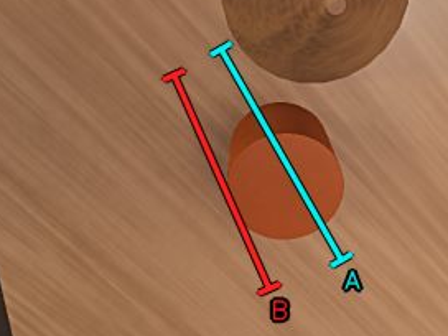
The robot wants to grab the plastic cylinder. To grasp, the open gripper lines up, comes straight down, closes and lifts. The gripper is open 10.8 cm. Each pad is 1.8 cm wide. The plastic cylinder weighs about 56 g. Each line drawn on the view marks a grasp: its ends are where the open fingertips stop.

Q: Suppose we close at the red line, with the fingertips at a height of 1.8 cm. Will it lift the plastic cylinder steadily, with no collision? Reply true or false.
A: false
